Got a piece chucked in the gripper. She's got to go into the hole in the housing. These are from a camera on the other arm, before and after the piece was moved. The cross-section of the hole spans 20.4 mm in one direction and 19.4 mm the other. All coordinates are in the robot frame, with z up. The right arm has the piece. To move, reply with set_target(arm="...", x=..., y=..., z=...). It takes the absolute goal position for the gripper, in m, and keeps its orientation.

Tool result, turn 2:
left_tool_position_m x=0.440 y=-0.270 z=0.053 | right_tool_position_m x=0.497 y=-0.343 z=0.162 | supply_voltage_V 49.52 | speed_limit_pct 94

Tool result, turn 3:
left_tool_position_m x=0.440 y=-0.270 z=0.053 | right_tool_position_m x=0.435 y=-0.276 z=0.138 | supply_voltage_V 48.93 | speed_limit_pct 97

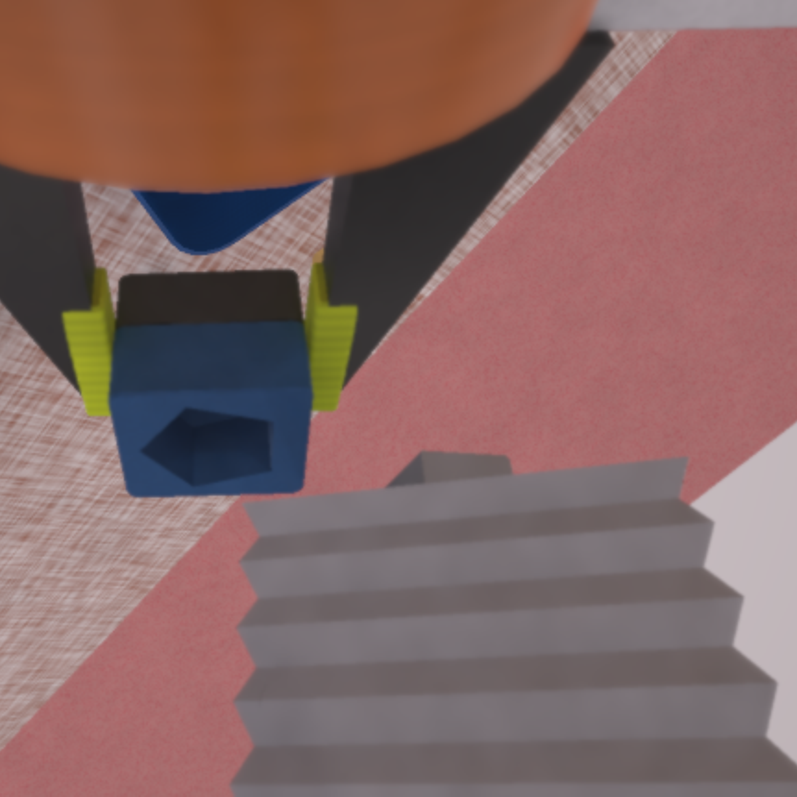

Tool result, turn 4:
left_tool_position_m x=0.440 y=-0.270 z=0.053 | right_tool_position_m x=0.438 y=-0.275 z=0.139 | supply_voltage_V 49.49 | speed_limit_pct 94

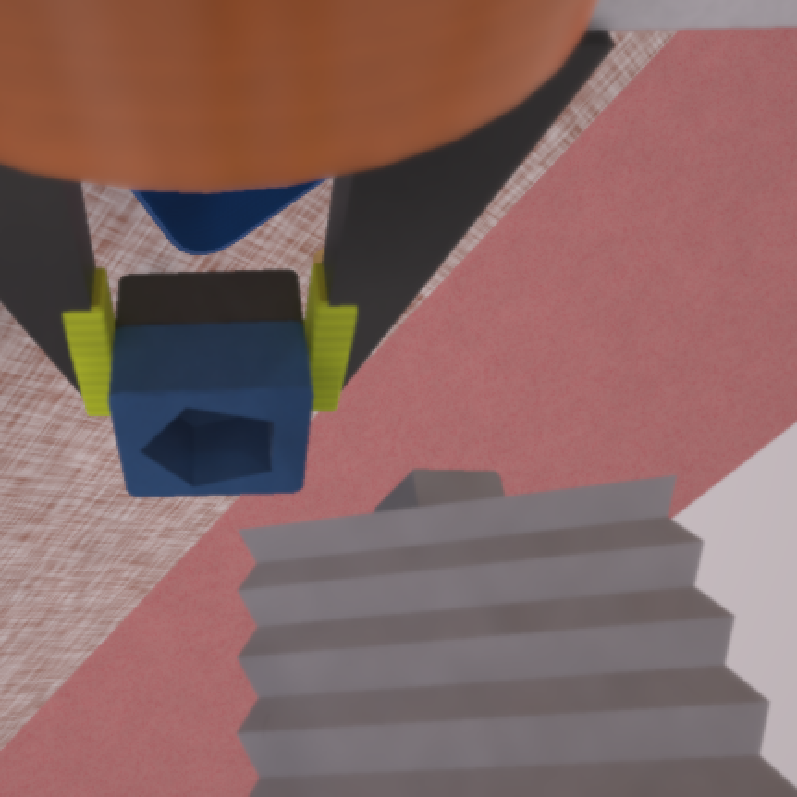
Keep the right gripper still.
set_target(arm="right", x=0.438, y=-0.275, z=0.139)
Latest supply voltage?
49.49 V
